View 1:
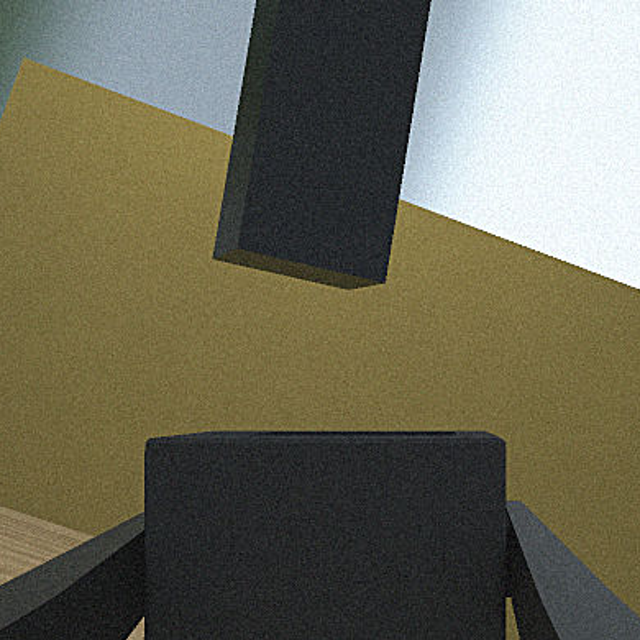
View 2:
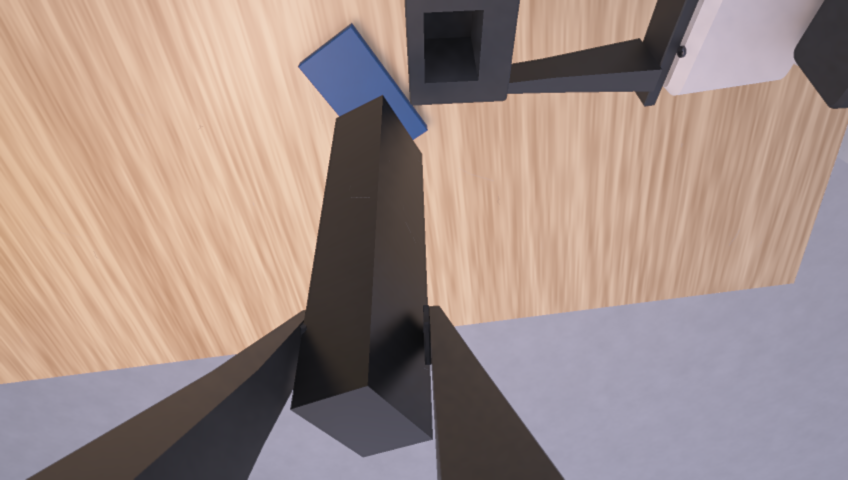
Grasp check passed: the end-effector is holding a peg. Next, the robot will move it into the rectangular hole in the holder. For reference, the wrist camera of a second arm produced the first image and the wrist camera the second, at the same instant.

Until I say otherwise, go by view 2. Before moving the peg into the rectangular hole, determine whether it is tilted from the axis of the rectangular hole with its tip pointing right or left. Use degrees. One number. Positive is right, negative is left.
1.1

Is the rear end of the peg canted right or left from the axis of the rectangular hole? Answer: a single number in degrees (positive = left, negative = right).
1.1

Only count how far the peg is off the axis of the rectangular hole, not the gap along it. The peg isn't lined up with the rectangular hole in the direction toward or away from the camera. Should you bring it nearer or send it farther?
Nearer
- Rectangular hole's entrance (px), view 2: x=452, y=48

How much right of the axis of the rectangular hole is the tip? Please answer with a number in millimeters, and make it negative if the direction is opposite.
-28

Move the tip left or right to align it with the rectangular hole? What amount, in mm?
28 mm right
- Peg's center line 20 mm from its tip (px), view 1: x=315, y=166
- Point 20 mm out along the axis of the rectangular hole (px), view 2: x=457, y=84
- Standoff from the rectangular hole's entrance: 30 mm
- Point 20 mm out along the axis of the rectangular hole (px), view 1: x=359, y=305
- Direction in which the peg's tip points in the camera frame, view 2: [-0.03, -0.71, 0.70]
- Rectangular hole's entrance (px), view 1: x=359, y=433

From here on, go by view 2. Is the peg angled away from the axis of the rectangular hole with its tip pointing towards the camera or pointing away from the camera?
Away

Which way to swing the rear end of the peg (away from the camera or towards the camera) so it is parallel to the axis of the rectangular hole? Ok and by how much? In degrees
9.1 deg away
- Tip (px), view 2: x=380, y=136
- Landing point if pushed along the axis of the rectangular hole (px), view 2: x=379, y=82
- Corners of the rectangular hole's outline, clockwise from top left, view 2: x=423, y=12, x=483, y=9, x=478, y=80, x=424, y=83

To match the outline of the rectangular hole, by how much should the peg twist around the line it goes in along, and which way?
Clockwise, 26.7°.

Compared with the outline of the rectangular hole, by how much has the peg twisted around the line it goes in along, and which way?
Anticlockwise, 26.7°.
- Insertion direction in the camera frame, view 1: [0.00, 1.00, -0.01]
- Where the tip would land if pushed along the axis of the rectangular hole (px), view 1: x=297, y=428
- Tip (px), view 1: x=297, y=271

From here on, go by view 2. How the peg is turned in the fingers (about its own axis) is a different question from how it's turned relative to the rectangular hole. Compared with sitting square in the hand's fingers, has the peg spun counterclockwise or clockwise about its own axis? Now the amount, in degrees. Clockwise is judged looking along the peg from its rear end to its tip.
26.7 deg counterclockwise

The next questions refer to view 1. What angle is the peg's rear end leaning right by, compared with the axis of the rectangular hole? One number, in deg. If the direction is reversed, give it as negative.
9.1

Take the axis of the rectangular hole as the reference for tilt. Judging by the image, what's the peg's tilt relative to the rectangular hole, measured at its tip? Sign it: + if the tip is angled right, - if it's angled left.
-9.1°
